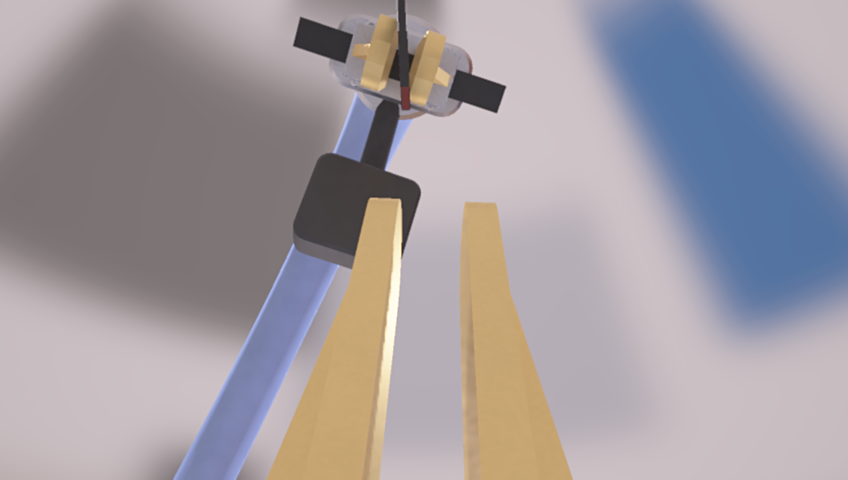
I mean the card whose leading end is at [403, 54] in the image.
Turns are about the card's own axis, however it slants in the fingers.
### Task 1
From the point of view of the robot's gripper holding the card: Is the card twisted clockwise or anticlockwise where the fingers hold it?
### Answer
clockwise
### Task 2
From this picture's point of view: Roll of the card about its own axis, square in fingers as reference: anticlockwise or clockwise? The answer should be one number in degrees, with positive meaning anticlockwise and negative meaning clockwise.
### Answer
+19.9
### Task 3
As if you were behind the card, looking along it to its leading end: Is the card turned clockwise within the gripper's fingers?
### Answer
yes
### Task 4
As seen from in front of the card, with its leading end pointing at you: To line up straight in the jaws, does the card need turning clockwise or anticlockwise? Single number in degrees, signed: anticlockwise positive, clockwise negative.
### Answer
-19.9
